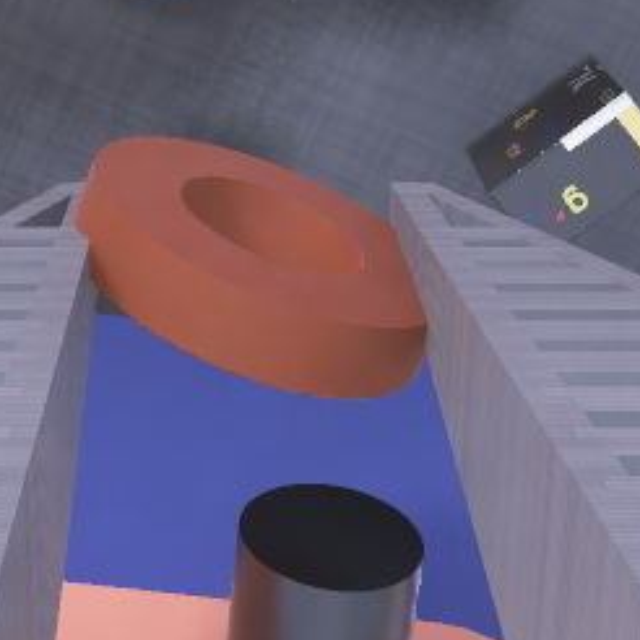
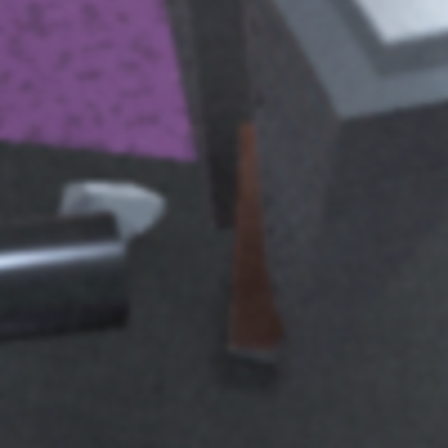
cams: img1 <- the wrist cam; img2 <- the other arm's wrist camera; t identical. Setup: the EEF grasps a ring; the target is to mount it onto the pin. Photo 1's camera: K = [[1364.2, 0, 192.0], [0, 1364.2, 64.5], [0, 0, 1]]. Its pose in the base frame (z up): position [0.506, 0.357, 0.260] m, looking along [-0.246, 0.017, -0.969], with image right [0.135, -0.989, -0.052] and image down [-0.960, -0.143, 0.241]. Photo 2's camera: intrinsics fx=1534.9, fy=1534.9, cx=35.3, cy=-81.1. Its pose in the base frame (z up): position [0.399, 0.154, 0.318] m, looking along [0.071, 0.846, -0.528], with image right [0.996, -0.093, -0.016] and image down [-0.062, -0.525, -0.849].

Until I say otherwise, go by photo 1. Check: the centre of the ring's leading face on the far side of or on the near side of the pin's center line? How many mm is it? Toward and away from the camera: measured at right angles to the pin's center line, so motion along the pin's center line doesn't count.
Far side, 5.5 mm
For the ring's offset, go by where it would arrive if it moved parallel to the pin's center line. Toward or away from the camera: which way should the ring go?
Toward the camera
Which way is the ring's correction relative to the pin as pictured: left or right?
Right
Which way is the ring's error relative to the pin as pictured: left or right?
Left
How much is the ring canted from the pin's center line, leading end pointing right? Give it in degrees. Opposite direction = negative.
-15
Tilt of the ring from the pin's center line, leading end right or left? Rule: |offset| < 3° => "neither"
Left
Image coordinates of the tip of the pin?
x=330, y=534
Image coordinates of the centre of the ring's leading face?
x=244, y=290
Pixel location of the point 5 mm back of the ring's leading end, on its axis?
x=261, y=248
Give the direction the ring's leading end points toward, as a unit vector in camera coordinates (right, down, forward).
[-0.35, 0.90, 0.25]
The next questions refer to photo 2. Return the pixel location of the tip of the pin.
x=117, y=268
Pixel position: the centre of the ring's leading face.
x=236, y=233
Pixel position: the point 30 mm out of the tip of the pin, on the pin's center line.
x=293, y=248
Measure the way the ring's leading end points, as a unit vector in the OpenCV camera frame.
[-0.99, -0.05, 0.12]
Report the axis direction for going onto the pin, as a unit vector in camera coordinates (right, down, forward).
[-0.99, 0.09, -0.11]
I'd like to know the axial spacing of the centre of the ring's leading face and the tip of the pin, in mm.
23.3 mm
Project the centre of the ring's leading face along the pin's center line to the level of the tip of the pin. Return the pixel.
x=105, y=248
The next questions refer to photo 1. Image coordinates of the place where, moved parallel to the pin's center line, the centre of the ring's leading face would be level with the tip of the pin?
x=223, y=489
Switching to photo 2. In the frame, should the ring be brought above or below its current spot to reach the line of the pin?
Below
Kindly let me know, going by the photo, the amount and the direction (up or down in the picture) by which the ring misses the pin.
Up, 3.5 mm
